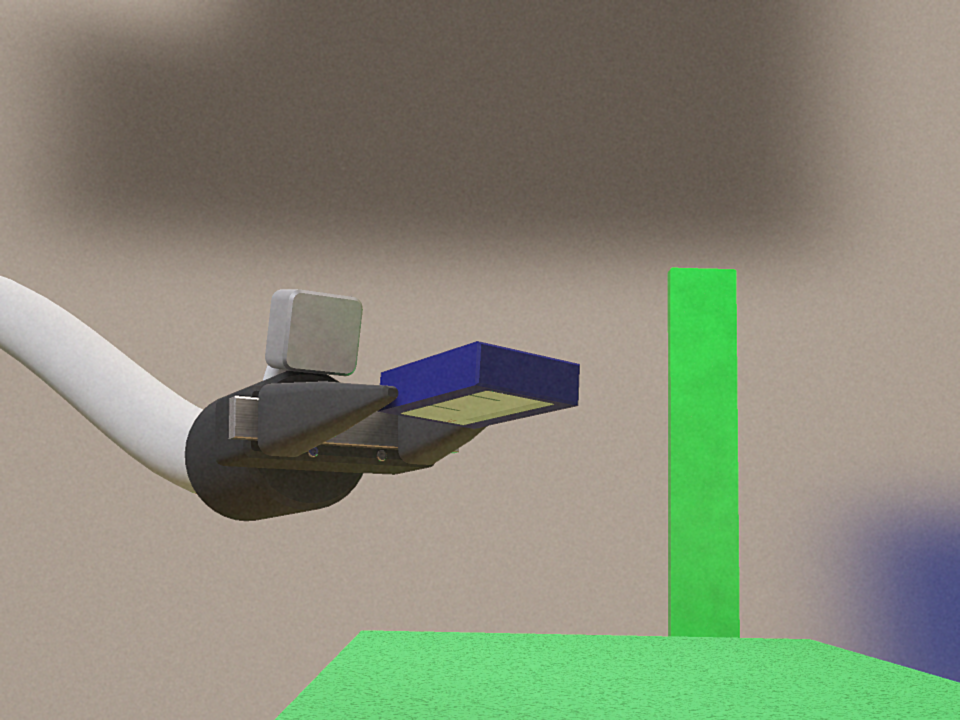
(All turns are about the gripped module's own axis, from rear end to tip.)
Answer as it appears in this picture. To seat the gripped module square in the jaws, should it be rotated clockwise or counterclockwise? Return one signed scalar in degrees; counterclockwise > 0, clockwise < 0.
5
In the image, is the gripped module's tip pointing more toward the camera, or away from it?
Toward
